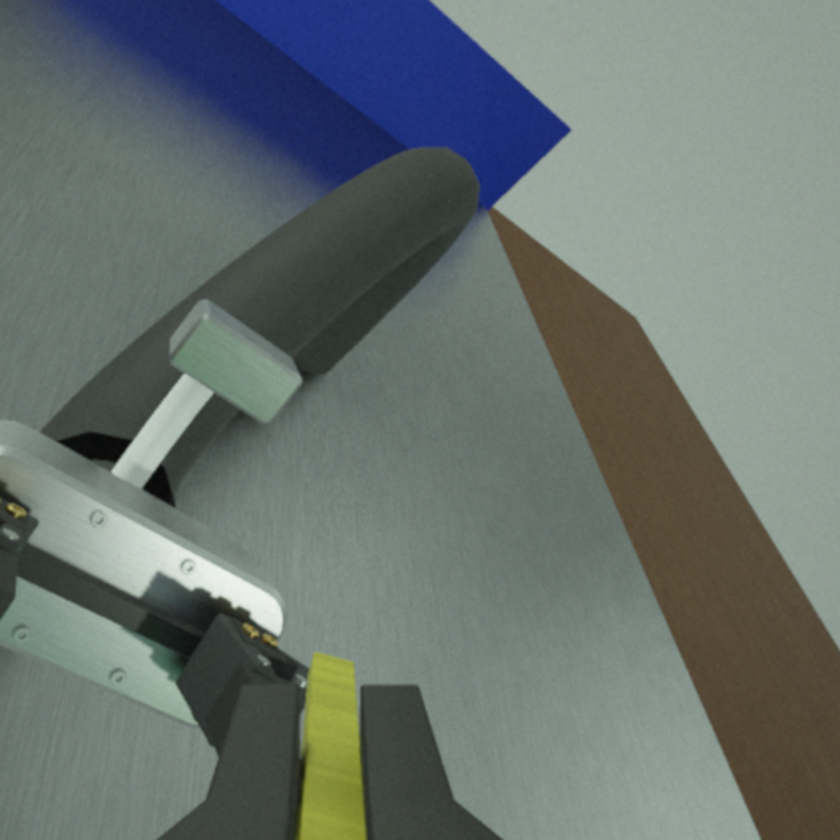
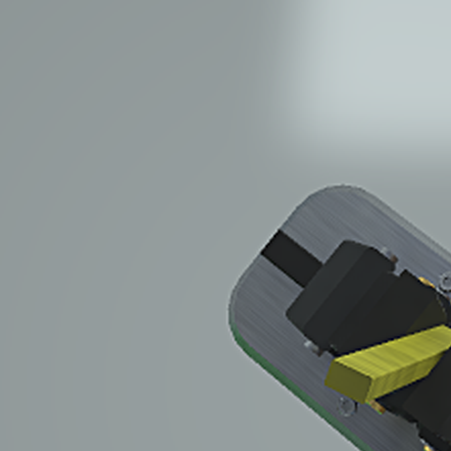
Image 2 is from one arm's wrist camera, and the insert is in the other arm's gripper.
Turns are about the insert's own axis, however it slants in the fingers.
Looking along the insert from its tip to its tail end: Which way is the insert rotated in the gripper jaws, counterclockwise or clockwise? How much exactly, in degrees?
14° counterclockwise
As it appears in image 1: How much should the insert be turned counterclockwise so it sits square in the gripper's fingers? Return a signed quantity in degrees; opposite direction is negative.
14
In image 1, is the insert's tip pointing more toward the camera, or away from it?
away
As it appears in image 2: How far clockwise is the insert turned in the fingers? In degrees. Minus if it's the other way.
-14
